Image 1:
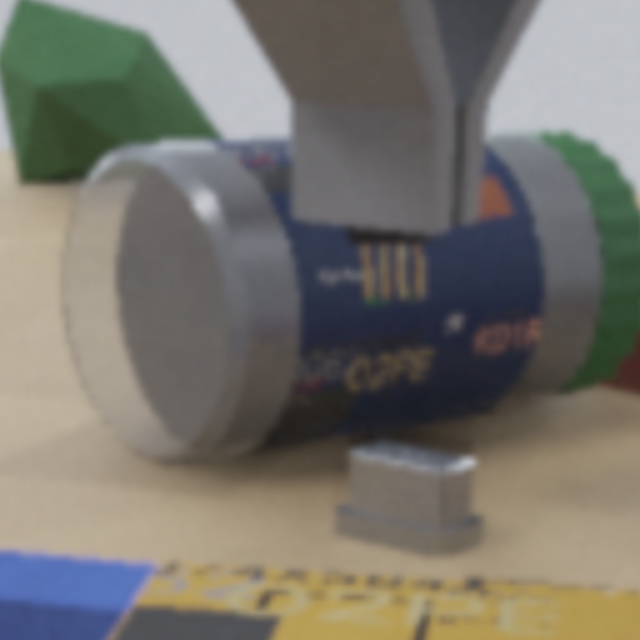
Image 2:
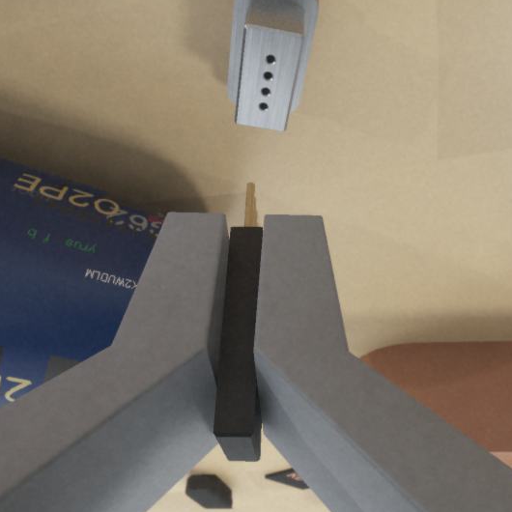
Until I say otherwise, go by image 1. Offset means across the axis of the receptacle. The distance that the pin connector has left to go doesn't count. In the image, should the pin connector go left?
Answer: No

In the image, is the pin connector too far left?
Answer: Yes

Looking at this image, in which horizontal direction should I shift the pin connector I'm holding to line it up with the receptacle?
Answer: To the right.

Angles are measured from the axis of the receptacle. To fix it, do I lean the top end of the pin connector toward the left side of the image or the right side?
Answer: Right side

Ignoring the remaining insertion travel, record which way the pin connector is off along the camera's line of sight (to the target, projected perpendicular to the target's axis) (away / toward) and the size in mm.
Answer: Away, 2 mm

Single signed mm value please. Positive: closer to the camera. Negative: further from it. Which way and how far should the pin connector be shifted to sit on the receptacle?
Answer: 2

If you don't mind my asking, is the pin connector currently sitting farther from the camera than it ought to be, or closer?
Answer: farther
